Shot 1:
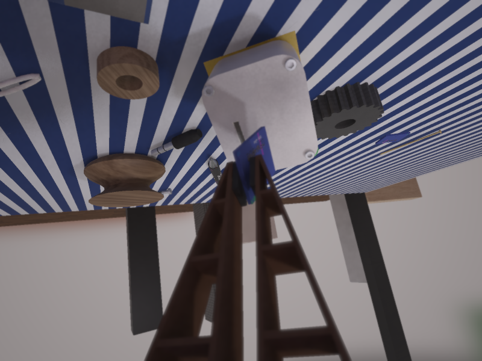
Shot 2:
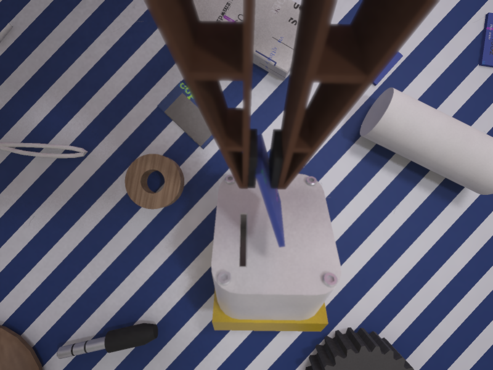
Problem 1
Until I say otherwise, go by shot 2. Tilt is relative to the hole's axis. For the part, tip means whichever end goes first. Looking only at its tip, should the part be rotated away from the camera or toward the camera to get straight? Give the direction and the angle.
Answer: Away from the camera, 11°
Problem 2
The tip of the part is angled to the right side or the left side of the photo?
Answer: It is angled to the right side.
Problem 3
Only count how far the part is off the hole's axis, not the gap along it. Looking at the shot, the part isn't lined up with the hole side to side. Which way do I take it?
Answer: Left
